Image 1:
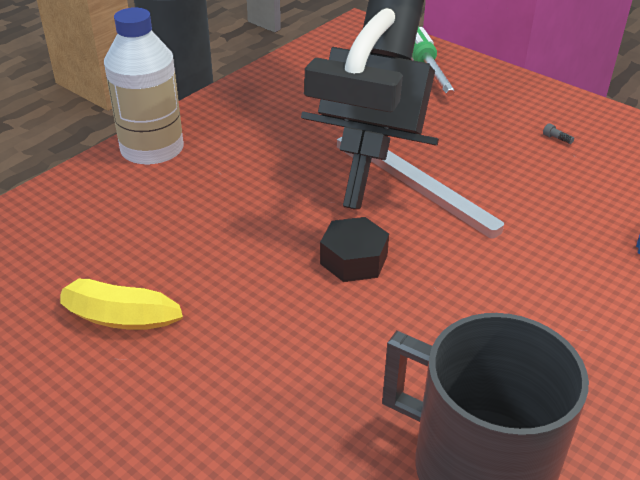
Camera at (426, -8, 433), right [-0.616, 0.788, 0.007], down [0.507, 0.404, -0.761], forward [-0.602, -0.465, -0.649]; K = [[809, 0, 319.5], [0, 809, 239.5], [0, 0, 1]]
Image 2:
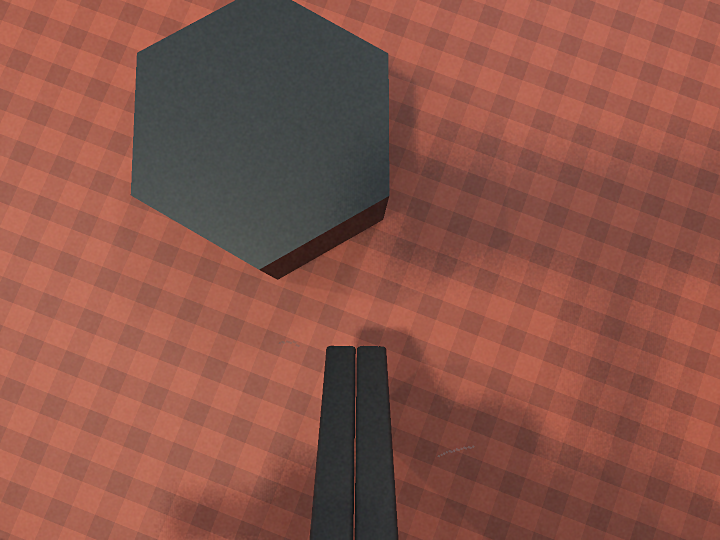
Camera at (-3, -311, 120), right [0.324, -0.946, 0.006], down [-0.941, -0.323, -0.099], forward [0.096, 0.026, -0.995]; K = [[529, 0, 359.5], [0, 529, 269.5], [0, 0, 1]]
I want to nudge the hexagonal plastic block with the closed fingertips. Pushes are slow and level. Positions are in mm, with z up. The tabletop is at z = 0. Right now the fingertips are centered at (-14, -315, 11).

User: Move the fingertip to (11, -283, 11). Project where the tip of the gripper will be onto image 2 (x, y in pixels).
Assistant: (250, 214)

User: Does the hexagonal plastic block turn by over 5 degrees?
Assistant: Yes.
